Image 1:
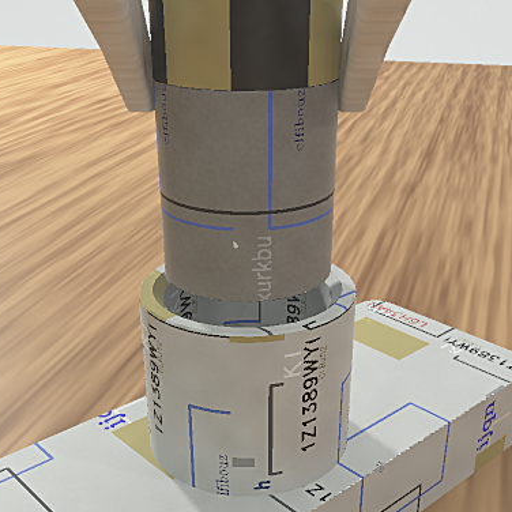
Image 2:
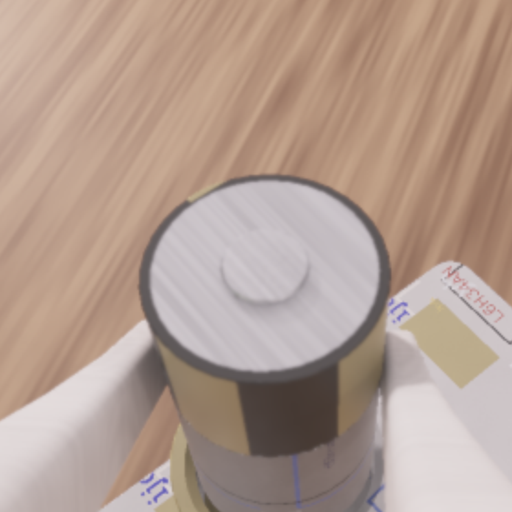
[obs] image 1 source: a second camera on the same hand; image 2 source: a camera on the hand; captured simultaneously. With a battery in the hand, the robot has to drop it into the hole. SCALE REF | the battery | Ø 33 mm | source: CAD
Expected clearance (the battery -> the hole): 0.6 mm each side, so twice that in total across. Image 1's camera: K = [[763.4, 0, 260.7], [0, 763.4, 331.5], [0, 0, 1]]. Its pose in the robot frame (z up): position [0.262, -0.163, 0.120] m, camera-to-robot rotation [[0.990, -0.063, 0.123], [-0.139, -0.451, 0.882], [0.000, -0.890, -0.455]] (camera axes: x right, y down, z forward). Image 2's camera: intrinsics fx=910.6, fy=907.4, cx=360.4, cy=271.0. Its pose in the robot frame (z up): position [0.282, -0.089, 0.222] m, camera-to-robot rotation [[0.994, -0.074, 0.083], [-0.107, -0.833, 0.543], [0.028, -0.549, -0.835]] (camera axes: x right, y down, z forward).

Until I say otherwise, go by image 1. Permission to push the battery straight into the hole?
Yes. It's lined up and straight, so slide it straight in.
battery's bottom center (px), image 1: [247, 268]
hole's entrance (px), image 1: [247, 285]
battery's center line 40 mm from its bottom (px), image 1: [246, 56]
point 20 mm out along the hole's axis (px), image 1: [246, 188]
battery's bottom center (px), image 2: [284, 448]
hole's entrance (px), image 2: [285, 456]
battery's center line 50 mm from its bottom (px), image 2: [270, 312]
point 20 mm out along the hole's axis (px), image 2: [280, 412]
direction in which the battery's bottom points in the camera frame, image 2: [-0.03, 0.55, 0.84]
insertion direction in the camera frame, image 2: [-0.03, 0.55, 0.84]
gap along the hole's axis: 3.6 mm
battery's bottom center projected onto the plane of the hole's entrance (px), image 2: [285, 455]
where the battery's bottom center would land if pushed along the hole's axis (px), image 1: [248, 284]
